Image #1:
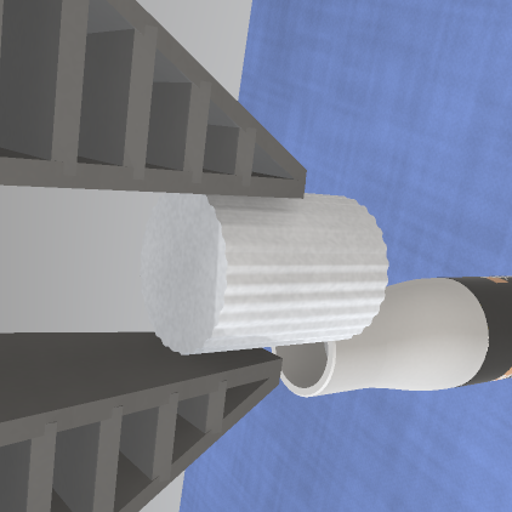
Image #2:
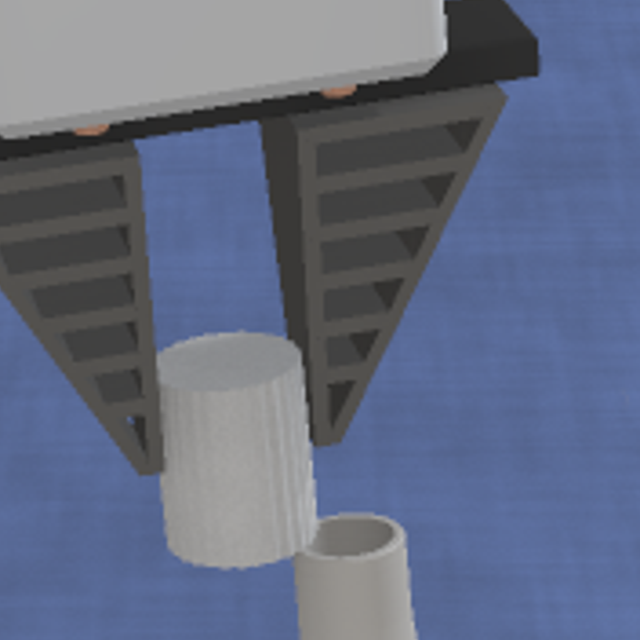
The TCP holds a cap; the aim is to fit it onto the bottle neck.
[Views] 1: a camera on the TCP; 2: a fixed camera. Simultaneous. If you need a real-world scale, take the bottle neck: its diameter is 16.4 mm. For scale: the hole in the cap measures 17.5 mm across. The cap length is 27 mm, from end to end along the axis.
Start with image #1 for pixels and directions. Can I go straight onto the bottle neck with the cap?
Not yet. Move the cap 12.1 mm down in the image and 9.8 mm away from the camera. Then slide it straight on.

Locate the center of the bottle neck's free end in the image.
[300, 346]

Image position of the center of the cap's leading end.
[336, 267]

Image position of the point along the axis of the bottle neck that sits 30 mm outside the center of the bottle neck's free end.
[130, 363]

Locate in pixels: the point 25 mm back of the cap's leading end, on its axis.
[195, 269]

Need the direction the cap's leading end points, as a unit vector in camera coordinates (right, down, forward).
[0.77, -0.01, 0.64]

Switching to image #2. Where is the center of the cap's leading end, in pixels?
[242, 535]

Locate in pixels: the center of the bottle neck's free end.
[347, 536]

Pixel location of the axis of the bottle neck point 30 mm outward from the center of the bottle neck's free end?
[329, 343]

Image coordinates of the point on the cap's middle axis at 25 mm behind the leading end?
[225, 376]

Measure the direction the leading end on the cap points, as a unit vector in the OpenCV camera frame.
[0.12, 0.91, 0.40]

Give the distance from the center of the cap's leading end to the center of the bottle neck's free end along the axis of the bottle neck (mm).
0.2 mm

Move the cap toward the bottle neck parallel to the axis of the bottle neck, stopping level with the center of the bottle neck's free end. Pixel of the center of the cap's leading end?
[242, 536]

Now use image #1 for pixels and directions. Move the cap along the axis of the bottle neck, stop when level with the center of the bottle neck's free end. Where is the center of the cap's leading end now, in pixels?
[336, 267]
